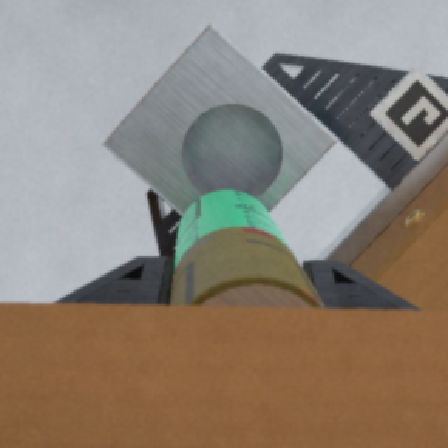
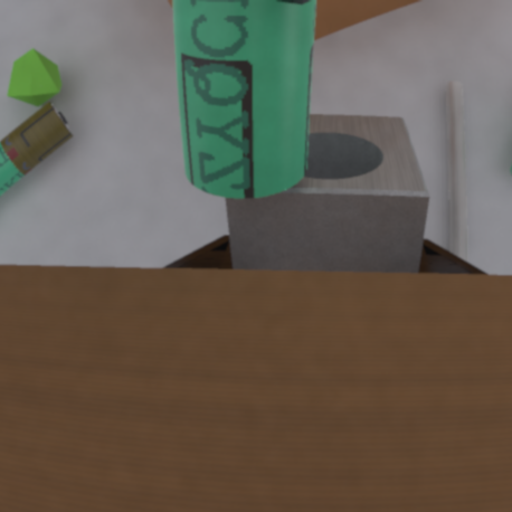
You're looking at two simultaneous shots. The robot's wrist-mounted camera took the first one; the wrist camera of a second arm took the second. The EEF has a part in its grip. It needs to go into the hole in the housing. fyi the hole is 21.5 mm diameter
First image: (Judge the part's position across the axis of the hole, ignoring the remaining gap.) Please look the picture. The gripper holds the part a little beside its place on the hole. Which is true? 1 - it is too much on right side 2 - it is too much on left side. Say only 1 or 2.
2
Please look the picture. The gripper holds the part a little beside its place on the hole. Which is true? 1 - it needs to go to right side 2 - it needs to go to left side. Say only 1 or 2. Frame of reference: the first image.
1
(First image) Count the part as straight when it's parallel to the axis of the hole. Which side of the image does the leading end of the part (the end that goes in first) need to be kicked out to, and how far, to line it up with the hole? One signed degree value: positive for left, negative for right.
-4°
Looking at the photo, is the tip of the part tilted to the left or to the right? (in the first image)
To the left.
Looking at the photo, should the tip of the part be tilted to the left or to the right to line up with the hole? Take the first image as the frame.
To the right.
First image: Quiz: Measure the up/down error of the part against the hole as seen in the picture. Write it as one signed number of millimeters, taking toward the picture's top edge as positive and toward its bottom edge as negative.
-18 mm
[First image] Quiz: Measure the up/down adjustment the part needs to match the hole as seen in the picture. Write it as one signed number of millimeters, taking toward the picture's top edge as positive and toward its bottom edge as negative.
+18 mm
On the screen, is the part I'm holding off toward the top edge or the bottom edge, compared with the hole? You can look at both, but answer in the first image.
bottom
